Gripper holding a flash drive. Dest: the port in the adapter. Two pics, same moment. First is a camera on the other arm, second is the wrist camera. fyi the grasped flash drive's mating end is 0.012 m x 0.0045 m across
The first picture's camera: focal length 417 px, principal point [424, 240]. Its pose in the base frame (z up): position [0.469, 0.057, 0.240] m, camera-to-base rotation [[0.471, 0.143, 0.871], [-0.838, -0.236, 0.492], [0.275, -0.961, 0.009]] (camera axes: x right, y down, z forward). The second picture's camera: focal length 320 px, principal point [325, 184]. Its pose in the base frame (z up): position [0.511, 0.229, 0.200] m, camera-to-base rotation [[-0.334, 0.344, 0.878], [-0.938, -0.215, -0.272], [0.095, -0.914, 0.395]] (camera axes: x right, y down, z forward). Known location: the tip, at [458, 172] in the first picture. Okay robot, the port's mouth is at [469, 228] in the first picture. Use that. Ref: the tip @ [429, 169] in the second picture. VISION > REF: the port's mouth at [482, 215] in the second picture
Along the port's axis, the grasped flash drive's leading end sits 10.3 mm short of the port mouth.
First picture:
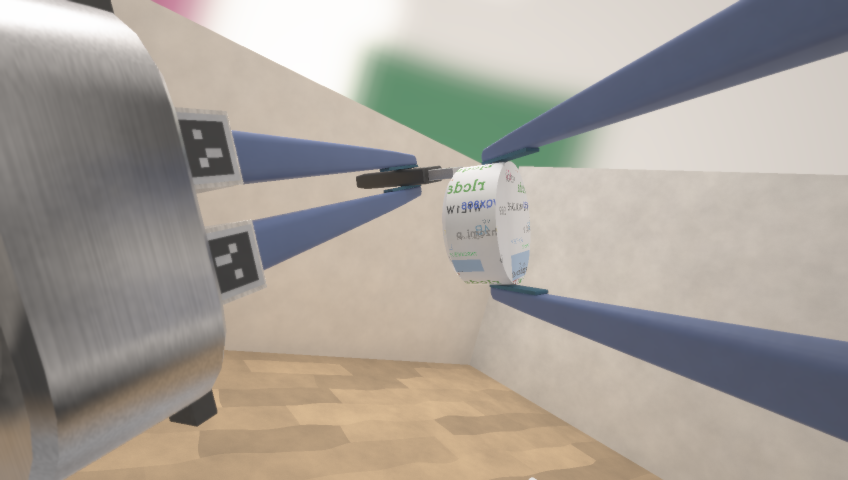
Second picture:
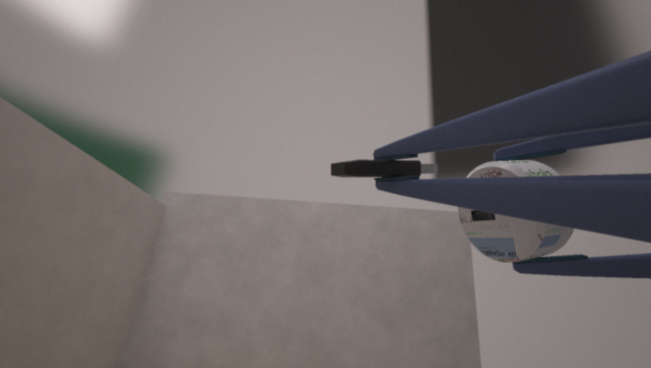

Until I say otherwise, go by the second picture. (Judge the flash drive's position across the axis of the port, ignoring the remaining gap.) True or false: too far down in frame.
False
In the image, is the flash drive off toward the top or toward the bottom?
Top
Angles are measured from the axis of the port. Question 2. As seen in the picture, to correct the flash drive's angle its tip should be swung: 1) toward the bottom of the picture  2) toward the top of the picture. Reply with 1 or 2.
2
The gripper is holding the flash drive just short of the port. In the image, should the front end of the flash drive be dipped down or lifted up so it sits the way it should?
up
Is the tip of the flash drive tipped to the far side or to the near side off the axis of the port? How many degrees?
0°
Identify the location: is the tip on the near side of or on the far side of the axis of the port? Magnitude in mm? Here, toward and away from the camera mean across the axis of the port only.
far side, 19.3 mm
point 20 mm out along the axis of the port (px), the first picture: [424, 231]
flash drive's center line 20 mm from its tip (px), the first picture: [418, 176]
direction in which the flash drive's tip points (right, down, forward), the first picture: [0.89, -0.01, -0.46]
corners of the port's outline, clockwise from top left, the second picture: [470, 210], [493, 208], [495, 219], [472, 221]
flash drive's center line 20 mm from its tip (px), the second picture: [394, 169]
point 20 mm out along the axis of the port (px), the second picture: [447, 219]
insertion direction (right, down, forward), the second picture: [0.93, -0.06, 0.37]
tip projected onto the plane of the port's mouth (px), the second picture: [445, 168]
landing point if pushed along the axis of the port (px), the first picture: [481, 169]
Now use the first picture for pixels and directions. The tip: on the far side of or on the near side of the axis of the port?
far side
